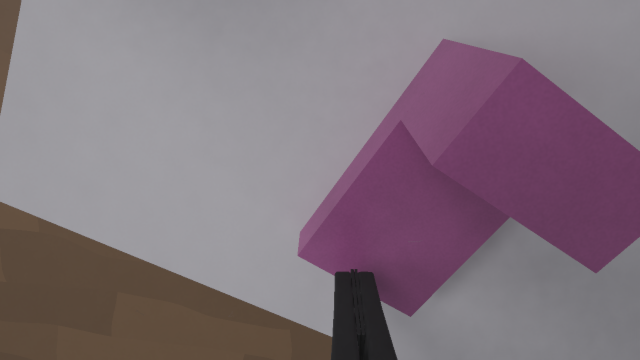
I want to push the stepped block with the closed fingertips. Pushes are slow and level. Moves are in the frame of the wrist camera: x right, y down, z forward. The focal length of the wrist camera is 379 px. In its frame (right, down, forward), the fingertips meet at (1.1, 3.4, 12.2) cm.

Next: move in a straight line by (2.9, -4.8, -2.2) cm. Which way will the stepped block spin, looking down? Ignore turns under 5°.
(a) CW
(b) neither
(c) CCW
a
